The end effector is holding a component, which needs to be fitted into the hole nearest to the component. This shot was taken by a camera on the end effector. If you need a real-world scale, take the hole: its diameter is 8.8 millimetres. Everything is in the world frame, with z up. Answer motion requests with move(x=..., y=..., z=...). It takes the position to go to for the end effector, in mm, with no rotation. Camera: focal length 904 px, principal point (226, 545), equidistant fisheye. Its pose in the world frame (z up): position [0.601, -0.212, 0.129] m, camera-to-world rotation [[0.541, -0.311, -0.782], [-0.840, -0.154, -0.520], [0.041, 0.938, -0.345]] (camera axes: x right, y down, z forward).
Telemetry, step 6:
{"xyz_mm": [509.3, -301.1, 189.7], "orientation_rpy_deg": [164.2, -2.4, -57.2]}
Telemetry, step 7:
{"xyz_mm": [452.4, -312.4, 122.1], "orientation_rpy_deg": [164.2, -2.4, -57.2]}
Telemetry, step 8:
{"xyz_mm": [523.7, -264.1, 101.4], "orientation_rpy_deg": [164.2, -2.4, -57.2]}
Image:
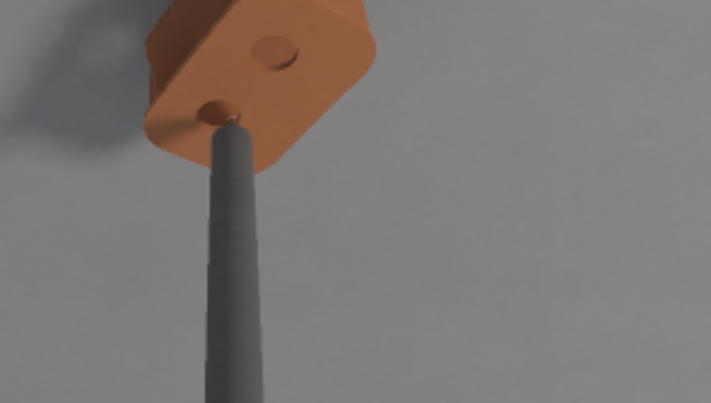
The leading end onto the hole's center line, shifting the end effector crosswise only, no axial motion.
move(x=521.7, y=-262.4, z=101.4)
